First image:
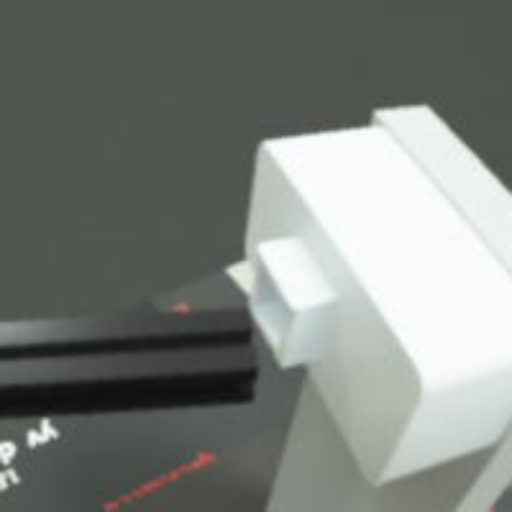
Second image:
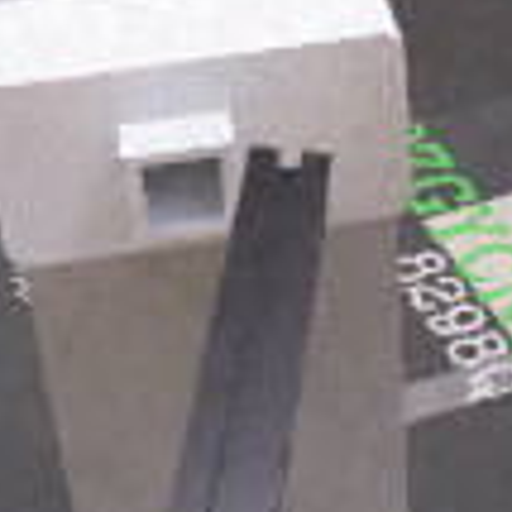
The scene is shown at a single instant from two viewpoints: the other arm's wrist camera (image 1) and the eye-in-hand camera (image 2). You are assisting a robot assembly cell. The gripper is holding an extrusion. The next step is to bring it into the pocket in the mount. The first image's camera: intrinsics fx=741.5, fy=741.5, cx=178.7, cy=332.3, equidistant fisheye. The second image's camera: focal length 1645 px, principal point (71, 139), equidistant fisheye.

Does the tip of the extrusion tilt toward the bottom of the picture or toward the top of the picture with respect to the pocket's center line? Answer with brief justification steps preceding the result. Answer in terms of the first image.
Tip at (251, 355)
30 mm back along its center line: (40, 369)
If it were straight, that would be at (44, 405)
The difference has a component of 35.4 px toward the top of the picture
At about 7.24 px/mm, that's 35.4 / 7.24 = 4.9 mm
Its back end leans asin(4.9 / 30) = 9° that way, so its tip points toward the bottom of the picture
Final answer: Down
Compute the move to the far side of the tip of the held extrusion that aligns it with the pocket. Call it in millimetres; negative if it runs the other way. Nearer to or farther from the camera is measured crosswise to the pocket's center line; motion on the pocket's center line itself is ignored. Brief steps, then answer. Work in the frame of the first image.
The first image: tip at (251, 355), pocket at (269, 307)
The second image: tip at (289, 182), pocket at (183, 195)
Let g be the gap along the axis, d the offset away from the first image's camera, and s the offset downward in the first image
s ≈ 6.6 mm
In the first image it looks 4.0 mm out along the axis: 0.93 g + 0.36 d - 0.01 s = 4.0
In the second image it looks 13.0 mm across the axis (right is positive): -0.61 d + 0.8 s = 13.0
Solving: g = 9.3 mm, d = -12.7 mm
Final answer: 12.7
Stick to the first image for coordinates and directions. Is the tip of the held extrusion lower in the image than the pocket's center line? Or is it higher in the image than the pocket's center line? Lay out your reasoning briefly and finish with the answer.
Tip at (251, 355), pocket at (269, 307)
Gap along the axis ≈ 9.3 mm
Pushed straight in, it lands at (309, 341)
Its miss has a component of 42.5 px toward the bottom of the picture
Scale that way ≈ 6.46 px/mm
Offset = 42.5 / 6.46 = 6.6 mm
Final answer: Lower
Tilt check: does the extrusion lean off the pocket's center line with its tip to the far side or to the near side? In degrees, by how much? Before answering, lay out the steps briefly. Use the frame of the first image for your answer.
If it were straight, the extrusion would be seen about 71° from end-on
It's seen about 82° from end-on
Its back end leans 82 - 71 = 11° to the far side, so its tip points to the near side
Final answer: 11° to the near side
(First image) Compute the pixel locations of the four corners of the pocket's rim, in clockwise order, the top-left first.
(260, 262), (287, 308), (277, 351), (253, 306)
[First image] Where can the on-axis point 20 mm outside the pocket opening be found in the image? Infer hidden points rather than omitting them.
(151, 333)
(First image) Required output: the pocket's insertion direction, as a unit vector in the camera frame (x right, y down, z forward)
[0.95, -0.22, 0.24]
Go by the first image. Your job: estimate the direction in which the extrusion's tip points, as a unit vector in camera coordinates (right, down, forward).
[1.00, -0.06, 0.05]
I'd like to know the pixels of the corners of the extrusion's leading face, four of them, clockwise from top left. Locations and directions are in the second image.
(249, 144), (332, 153), (327, 218), (247, 209)
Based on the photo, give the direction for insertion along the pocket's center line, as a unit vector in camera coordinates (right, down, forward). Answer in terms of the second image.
[-0.02, -0.53, 0.85]
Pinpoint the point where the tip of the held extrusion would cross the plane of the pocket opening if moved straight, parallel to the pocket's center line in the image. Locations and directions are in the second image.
(279, 141)
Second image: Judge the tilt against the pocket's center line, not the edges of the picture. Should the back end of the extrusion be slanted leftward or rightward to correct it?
It should be slanted rightward.
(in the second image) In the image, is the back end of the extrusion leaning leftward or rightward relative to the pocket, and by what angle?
Leftward, 14°
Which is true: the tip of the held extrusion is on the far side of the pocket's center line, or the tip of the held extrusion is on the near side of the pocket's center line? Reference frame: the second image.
Near side
